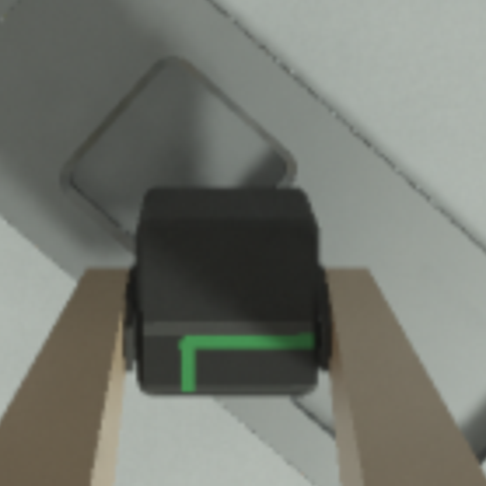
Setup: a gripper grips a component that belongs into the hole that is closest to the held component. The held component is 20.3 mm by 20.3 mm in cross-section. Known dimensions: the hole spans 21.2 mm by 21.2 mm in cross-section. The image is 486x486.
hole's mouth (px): [178, 174]
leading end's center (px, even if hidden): [226, 265]
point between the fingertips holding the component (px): [227, 285]
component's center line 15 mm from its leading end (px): [227, 297]
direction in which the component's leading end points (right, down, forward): [-0.01, -0.18, 0.98]

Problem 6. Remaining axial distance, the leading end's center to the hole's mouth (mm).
Unclear when looking along the axis: probably 0 to 18 mm. A look from the side would settle it.
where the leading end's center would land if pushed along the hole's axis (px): [224, 250]
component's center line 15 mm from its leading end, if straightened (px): [229, 298]

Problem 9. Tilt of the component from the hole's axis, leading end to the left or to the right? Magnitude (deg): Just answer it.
1° right

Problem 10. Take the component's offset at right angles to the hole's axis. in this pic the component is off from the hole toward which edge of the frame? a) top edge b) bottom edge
b

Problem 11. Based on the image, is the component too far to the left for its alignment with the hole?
No

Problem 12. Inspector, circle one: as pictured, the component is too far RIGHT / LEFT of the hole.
Right
